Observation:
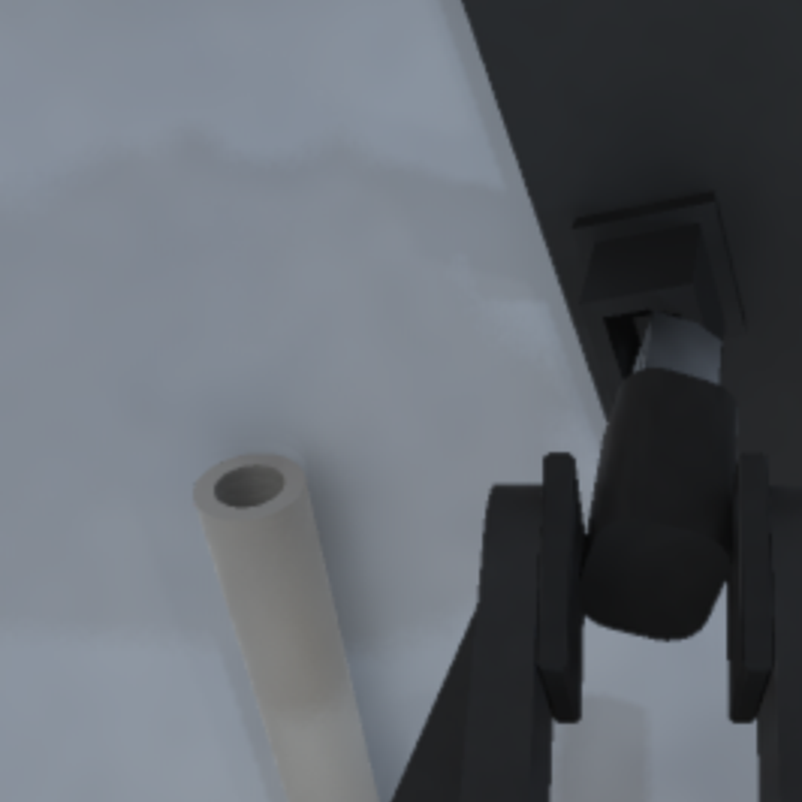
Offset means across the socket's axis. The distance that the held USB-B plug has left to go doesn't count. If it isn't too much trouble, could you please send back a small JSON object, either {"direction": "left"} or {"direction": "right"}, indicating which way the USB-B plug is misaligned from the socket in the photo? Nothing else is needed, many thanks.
{"direction": "right"}
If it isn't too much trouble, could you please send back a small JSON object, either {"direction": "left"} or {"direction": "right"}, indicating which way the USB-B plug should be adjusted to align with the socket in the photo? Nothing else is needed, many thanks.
{"direction": "left"}
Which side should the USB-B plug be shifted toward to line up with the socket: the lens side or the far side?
the far side
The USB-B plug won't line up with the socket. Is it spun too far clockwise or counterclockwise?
It's spun 30.4° too far clockwise.
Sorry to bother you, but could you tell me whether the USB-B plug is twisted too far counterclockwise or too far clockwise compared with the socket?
Clockwise
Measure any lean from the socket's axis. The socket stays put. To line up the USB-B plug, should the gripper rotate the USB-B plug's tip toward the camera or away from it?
Rotate the tip 1.8° away from the camera.
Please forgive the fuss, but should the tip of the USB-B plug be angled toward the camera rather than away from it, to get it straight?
No
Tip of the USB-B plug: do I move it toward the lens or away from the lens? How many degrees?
Away from the lens, 1.8°
